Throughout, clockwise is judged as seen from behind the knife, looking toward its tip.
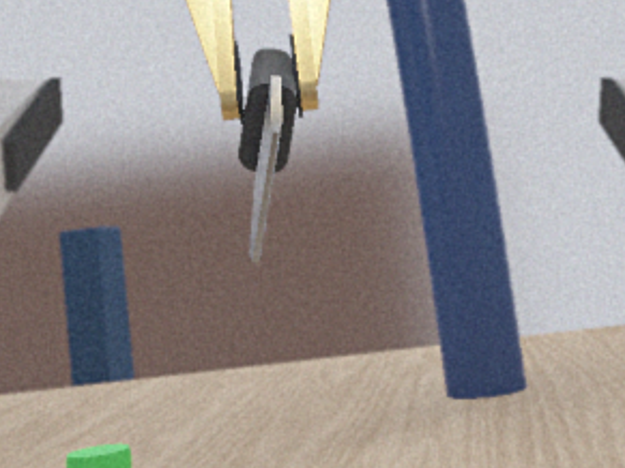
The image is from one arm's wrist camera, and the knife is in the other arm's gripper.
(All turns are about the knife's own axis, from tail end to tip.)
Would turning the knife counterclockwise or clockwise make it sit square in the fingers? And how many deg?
Clockwise, 16 deg
